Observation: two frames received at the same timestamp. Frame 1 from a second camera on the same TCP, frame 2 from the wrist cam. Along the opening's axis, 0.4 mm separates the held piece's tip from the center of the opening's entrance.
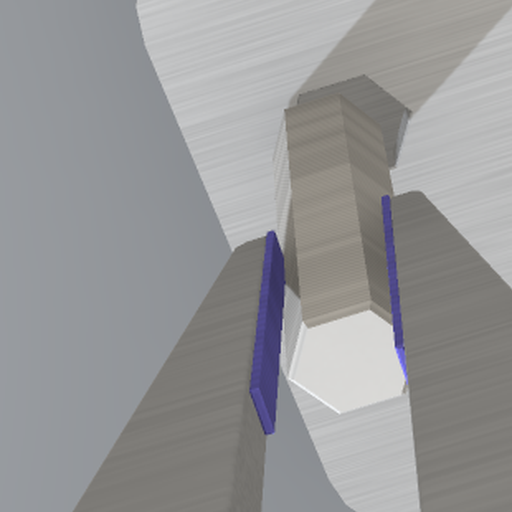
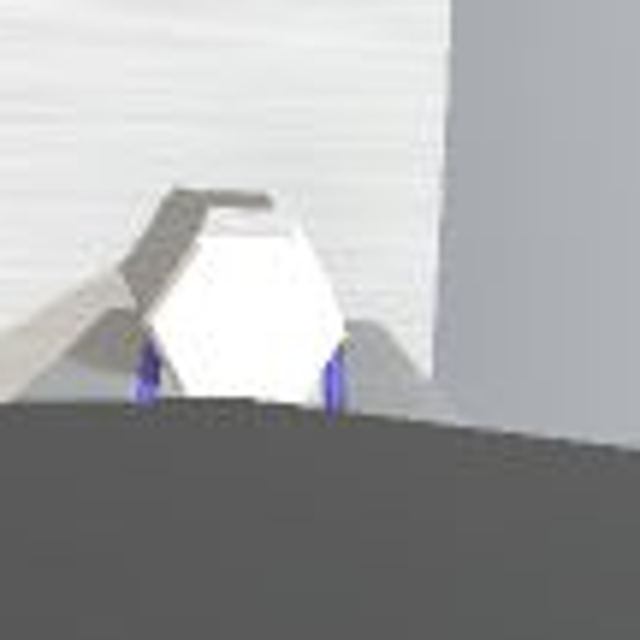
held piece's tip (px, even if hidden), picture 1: (326, 138)
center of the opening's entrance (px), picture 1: (348, 131)
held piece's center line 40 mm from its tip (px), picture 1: (354, 357)
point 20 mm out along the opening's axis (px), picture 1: (366, 233)
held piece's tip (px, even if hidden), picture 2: (247, 278)
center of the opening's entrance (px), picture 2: (213, 273)
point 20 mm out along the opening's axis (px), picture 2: (209, 283)
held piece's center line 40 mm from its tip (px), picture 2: (243, 327)
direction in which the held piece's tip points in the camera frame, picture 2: [0.02, -0.02, 1.00]
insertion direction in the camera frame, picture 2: [0.01, 0.02, 1.00]
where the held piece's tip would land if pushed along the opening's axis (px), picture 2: (247, 278)
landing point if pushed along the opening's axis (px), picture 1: (325, 137)

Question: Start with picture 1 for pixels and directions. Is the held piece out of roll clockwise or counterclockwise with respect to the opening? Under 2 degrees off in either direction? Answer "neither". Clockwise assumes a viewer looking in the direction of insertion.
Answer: neither

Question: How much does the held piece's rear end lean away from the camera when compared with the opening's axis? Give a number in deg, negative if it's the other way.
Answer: -2

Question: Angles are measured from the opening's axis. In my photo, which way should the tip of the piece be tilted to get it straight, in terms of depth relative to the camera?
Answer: Toward the camera

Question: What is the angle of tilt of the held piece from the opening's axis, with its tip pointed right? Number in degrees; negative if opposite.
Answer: 0
